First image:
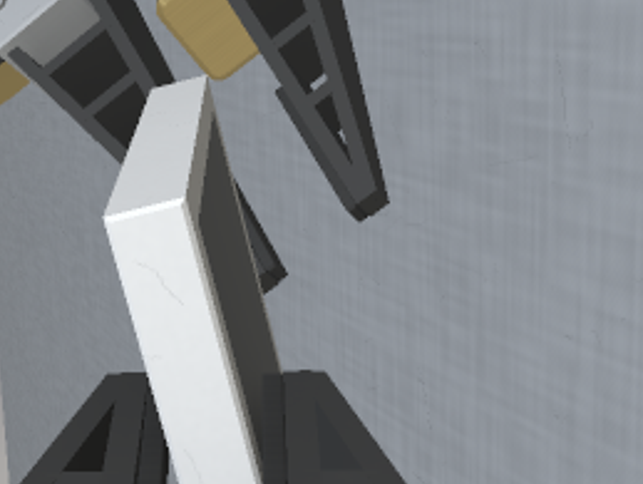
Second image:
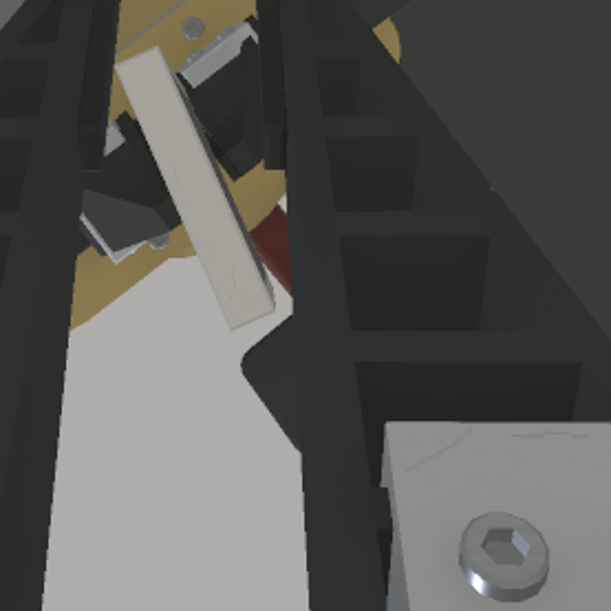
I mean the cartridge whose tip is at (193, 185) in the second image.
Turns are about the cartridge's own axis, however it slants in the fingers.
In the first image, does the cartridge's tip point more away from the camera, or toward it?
Away

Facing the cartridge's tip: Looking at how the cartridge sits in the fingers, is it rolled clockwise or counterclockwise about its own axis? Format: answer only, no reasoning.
Clockwise

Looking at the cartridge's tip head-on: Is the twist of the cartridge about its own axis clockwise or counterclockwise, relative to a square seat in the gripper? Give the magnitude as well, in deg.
Clockwise, 13 deg

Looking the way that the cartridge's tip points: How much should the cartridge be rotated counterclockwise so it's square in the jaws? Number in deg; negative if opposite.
-13

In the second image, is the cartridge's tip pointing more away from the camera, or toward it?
Toward

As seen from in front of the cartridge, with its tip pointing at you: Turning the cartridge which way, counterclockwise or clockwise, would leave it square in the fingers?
Counterclockwise
